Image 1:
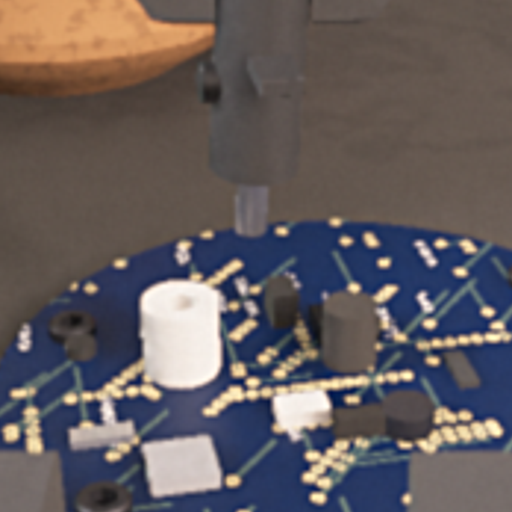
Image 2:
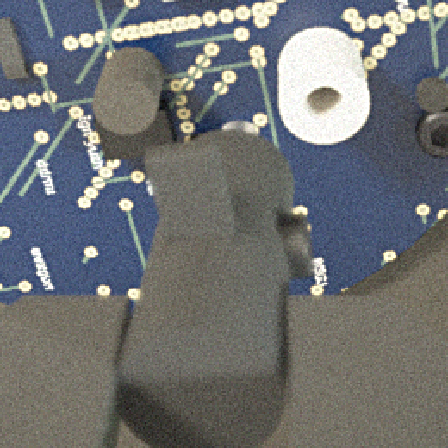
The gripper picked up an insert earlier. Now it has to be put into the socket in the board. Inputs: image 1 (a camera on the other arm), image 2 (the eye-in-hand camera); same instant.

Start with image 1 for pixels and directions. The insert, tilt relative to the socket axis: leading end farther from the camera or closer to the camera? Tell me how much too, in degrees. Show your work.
If it were straight, the insert would be seen about 62° from end-on
It's seen about 60° from end-on
Its tail end leans 62 - 60 = 2° closer to the camera, so its leading end points farther from the camera
So: 2 degrees farther
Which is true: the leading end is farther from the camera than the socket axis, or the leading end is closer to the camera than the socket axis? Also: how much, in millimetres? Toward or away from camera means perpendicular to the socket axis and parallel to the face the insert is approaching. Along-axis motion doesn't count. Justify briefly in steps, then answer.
Image 1: leading end at (250,229), socket at (180,300)
Image 2: leading end at (239,137), socket at (324,104)
Let g be the gap along the axis, d the offset away from image 1's camera, and s the offset to the right in image 1
s ≈ 9.3 mm
In image 1 it looks 9.0 mm out along the axis: 0.86 g + 0.51 d - 0.01 s = 9.0
In image 2 it looks 2.4 mm out along the axis: 0.47 g + 0.88 d - 0.1 s = 2.4
Solving: g = 12.2 mm, d = -2.7 mm
So: 2.7 mm closer
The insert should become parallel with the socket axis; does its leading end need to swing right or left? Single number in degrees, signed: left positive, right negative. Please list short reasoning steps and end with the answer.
Leading end at (250,229)
30 mm back along its center line: (261,11)
If it were straight, that would be at (251,7)
The difference has a component of 10.4 px right
At about 8.3 px/mm, that's 10.4 / 8.3 = 1.3 mm
Its tail end leans asin(1.3 / 30) = 2° that way, so its leading end points left
So: -2
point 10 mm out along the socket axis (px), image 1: (178,234)
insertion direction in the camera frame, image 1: [-0.02, 0.91, 0.42]
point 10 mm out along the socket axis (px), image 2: (329,148)
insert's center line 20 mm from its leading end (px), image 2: (222,249)
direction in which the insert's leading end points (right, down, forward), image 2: [0.05, -0.43, 0.90]
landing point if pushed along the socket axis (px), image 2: (242,84)
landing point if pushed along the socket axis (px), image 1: (250,309)
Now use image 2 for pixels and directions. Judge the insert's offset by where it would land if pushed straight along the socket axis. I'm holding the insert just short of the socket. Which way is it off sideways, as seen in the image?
Left.
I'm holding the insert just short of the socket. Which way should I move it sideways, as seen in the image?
Right.
